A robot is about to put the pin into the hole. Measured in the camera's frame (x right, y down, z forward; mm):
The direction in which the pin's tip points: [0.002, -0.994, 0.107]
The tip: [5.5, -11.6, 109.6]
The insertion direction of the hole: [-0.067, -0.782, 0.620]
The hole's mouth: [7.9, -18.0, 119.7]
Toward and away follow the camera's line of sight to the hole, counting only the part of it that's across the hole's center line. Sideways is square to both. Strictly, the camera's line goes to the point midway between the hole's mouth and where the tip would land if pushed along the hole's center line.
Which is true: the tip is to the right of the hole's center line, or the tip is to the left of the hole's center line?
Left
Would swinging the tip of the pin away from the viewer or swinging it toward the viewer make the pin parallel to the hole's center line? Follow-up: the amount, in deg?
Away, 32°
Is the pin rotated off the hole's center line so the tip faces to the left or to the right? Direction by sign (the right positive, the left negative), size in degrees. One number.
8
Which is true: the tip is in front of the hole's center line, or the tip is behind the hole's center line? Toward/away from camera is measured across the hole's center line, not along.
In front
